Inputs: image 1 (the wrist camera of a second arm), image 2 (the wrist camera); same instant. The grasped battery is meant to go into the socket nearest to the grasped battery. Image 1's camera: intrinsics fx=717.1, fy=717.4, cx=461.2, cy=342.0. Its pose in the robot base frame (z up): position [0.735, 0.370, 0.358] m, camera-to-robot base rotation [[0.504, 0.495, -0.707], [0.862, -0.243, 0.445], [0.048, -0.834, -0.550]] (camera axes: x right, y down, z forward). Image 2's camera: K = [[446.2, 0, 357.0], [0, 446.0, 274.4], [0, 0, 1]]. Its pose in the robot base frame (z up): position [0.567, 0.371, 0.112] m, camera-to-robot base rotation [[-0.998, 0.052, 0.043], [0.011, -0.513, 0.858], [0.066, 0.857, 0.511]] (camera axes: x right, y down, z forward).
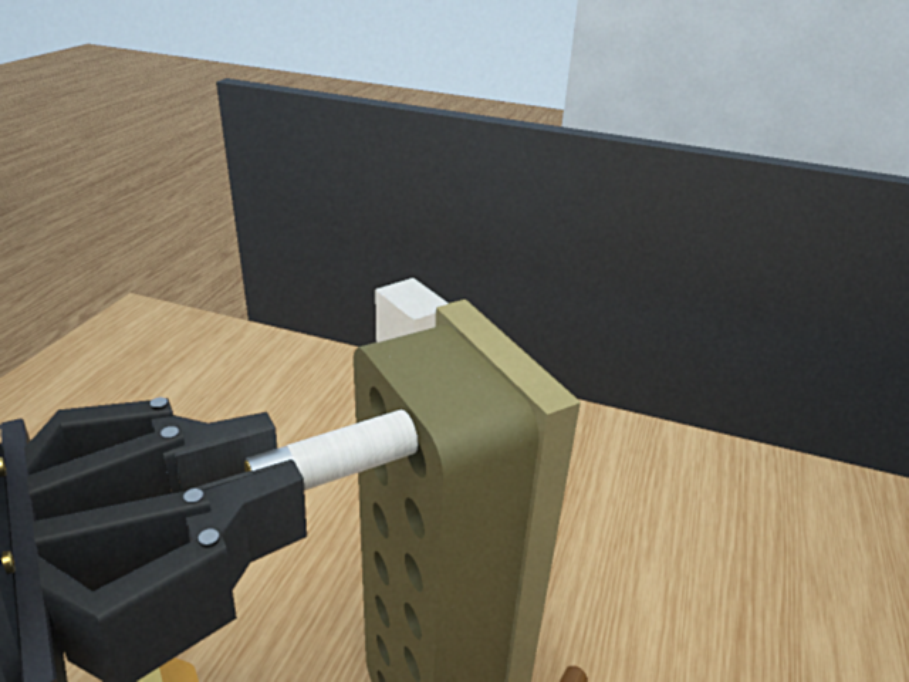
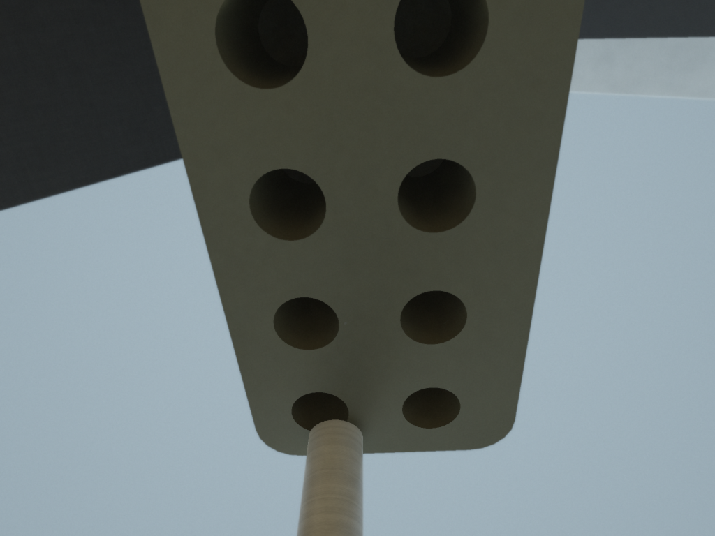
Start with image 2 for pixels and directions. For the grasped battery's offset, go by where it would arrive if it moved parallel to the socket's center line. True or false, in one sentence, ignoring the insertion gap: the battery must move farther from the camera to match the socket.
False, it must not move farther from the camera.
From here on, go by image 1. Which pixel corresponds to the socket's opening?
(415, 456)
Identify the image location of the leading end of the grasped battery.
(408, 431)
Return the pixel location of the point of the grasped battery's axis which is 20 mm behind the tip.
(349, 450)
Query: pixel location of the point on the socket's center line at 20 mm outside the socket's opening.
(357, 476)
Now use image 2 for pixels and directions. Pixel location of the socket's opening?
(320, 412)
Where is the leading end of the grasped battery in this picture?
(336, 437)
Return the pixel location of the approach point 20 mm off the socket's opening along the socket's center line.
(312, 484)
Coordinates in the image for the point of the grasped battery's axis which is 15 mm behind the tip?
(332, 490)
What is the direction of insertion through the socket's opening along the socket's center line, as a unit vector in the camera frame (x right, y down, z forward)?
[0.01, -0.51, 0.86]
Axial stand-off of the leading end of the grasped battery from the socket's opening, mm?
1.0 mm
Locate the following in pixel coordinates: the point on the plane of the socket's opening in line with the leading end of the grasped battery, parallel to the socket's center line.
(336, 434)
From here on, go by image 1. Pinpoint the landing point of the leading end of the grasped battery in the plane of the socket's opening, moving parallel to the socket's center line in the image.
(411, 430)
